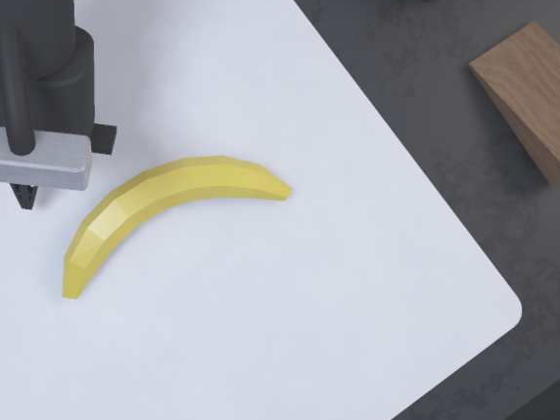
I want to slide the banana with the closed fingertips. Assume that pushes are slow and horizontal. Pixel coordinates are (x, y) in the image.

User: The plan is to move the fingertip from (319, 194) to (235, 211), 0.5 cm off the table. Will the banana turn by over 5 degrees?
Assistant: No.
